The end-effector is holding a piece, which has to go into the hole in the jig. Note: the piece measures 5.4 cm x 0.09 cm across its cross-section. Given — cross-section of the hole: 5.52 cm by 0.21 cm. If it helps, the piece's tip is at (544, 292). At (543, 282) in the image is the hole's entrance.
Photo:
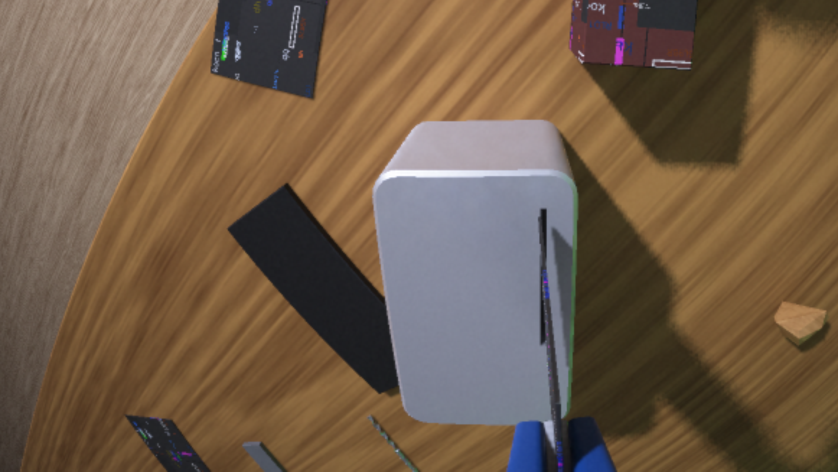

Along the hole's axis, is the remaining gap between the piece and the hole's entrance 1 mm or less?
No
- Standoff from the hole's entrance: 6.4 mm
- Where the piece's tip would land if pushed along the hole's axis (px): (543, 282)
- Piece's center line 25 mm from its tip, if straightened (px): (548, 338)
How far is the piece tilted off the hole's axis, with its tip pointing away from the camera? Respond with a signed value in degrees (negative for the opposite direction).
4
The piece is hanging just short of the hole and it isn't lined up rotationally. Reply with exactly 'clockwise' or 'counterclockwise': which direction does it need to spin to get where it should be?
clockwise
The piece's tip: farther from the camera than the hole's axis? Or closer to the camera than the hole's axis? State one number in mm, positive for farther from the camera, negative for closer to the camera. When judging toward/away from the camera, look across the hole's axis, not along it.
-0.1
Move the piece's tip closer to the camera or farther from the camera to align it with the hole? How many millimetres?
0.1 mm farther
